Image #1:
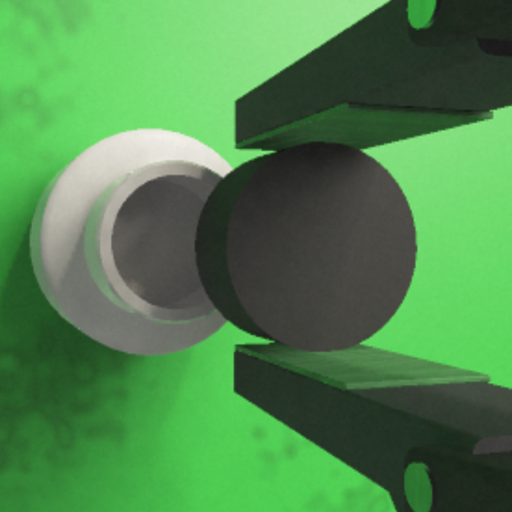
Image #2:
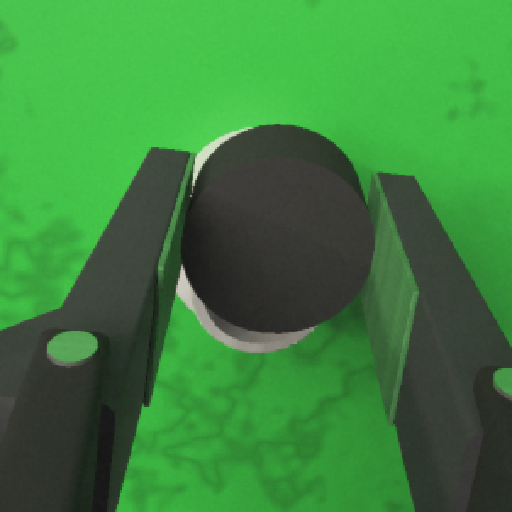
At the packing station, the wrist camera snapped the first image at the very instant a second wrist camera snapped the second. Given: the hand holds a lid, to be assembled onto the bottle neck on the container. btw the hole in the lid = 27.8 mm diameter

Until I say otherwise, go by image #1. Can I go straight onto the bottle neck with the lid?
Not yet. Move the lid 1.0 mm up in the image and 18.7 mm towards the camera. Then slide it straight on.
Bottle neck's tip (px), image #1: [177, 242]
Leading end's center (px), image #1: [283, 247]
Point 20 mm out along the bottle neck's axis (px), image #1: [216, 241]
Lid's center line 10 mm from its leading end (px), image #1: [308, 247]
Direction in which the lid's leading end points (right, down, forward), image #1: [-0.29, -0.02, 0.96]
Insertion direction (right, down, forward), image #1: [-0.29, -0.02, 0.96]
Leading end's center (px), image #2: [277, 204]
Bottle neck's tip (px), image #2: [260, 293]
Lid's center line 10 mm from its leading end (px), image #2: [278, 230]
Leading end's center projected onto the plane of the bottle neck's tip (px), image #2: [277, 204]
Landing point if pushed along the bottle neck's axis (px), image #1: [282, 247]
